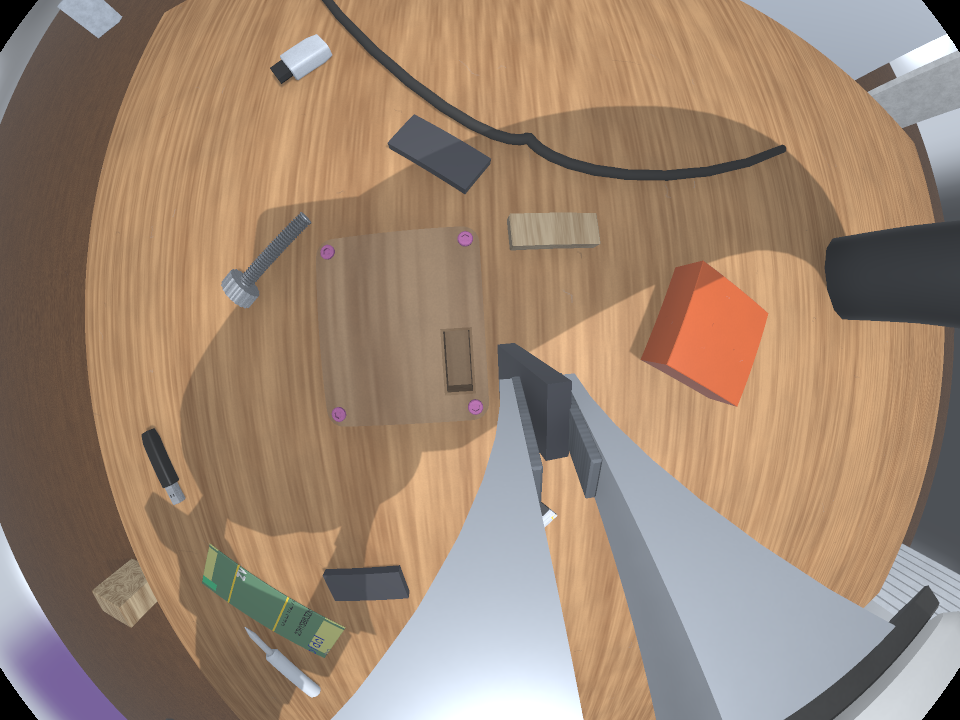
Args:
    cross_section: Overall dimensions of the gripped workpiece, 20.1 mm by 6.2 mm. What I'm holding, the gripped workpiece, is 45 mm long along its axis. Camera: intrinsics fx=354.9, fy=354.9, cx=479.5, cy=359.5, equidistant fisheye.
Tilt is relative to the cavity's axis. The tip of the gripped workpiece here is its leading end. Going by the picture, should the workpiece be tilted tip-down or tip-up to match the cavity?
tip-down
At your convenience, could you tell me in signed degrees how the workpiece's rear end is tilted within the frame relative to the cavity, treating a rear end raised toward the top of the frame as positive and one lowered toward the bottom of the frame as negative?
-9°
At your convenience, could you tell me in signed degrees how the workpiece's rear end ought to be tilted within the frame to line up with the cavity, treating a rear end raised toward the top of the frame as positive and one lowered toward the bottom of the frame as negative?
+9°
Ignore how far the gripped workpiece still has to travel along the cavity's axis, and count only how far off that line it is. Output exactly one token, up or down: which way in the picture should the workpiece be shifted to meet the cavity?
up
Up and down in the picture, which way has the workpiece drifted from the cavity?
Down
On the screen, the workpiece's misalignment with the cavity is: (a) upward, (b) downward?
(b) downward
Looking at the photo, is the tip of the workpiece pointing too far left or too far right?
It's pointing too far left.
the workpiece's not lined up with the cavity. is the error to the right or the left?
to the right
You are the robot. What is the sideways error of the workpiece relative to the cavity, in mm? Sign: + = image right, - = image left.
+17 mm
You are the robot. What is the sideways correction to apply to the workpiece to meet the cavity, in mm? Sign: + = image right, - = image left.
-17 mm
